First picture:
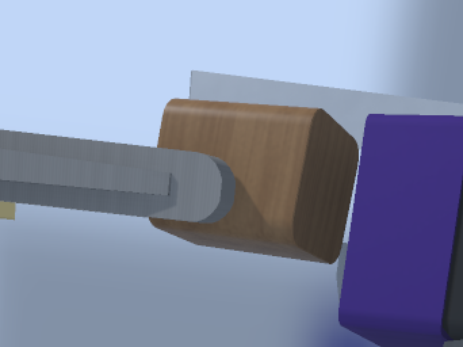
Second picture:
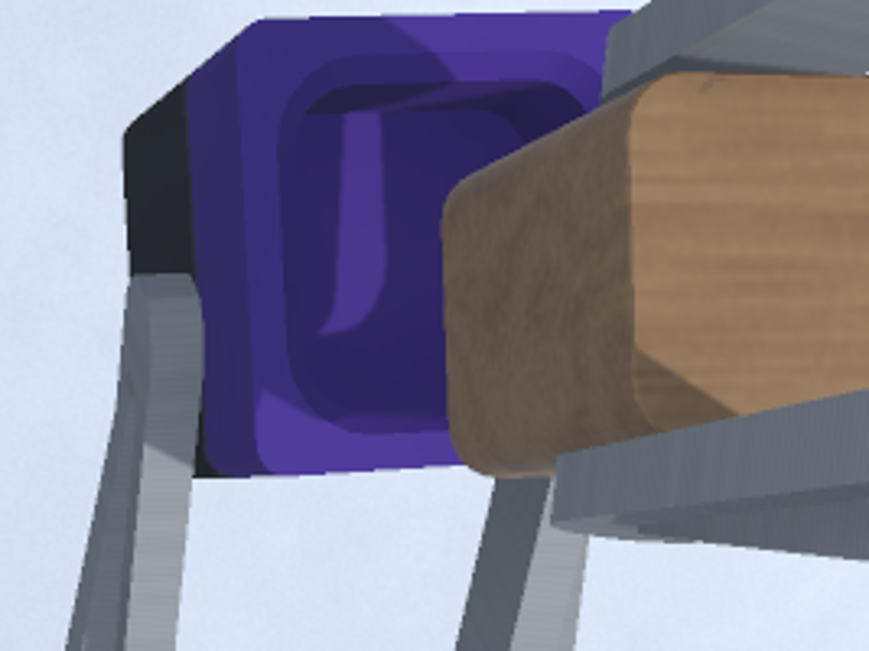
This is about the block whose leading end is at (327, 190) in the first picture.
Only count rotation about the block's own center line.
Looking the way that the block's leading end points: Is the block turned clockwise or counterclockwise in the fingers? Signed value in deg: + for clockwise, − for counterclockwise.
-9
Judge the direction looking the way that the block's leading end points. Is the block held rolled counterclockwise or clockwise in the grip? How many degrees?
Counterclockwise, 9°
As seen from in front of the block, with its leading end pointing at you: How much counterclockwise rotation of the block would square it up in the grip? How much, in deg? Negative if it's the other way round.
9
